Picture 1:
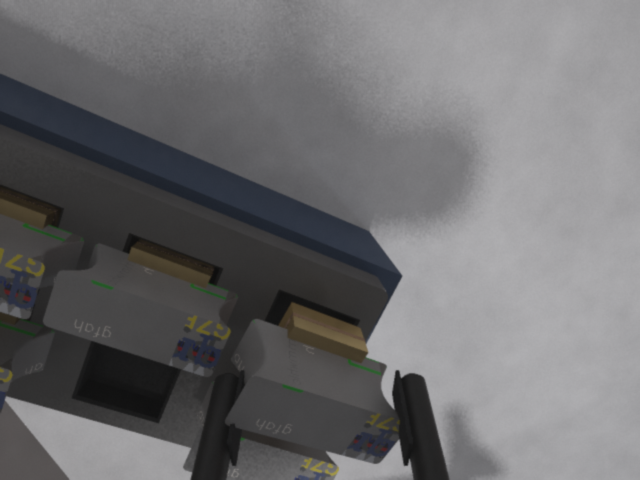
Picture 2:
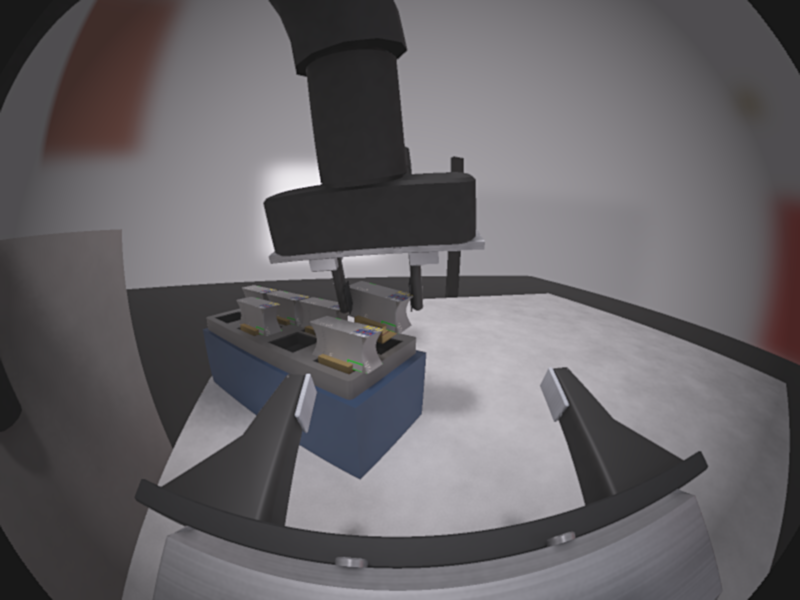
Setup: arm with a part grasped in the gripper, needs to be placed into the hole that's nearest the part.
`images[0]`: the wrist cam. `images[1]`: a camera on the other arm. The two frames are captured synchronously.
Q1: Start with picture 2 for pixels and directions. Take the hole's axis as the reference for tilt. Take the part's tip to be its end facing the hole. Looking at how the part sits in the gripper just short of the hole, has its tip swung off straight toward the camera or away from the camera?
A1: Its tip has swung 8° away from the camera.

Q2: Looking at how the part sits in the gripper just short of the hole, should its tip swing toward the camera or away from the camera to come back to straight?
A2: Its tip should swing 8° toward the camera.

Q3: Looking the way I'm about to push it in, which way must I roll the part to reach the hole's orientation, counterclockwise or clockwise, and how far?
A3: Counterclockwise, 3°.

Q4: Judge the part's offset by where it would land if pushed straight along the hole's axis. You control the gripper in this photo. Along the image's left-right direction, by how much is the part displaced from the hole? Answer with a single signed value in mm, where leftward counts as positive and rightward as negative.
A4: -2 mm

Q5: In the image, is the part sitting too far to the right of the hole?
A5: Yes

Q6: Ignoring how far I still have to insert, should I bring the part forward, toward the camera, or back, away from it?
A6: I should bring it forward.

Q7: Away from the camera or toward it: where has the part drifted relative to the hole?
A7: Away from it

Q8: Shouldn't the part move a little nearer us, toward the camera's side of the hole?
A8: Yes

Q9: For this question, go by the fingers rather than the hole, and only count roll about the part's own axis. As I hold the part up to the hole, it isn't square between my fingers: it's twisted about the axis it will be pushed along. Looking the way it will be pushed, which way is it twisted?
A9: Clockwise

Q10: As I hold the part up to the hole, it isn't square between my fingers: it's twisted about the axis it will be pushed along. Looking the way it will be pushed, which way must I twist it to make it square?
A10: Counterclockwise
